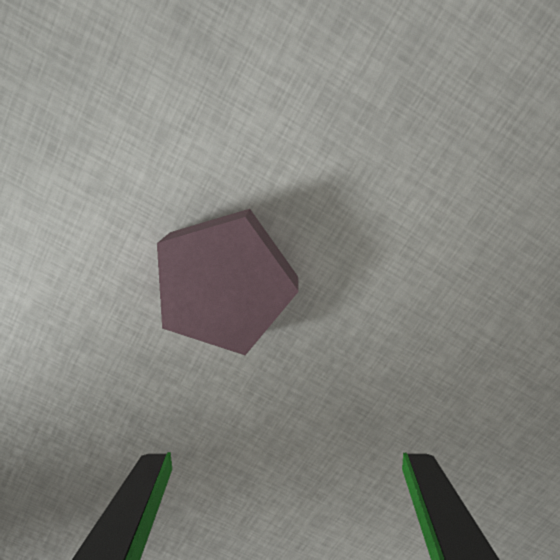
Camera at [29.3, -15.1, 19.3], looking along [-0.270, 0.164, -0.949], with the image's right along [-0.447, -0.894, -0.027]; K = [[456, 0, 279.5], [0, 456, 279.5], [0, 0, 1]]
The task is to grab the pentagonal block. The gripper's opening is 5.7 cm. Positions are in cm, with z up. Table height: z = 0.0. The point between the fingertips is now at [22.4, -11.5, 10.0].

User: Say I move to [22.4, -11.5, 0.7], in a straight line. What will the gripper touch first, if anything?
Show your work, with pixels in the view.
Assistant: Path of the gripper's tip: [286, 460] to [289, 315]
Height above the table: 10.0 cm to 0.7 cm
After 8.0 cm, a finger hits the pentagonal block at [220, 332].
Answer: The pentagonal block

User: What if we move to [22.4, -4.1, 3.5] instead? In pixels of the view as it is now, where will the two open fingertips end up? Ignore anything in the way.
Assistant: [56, 415] and [195, 415]

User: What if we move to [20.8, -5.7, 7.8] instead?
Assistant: [58, 513] and [233, 514]
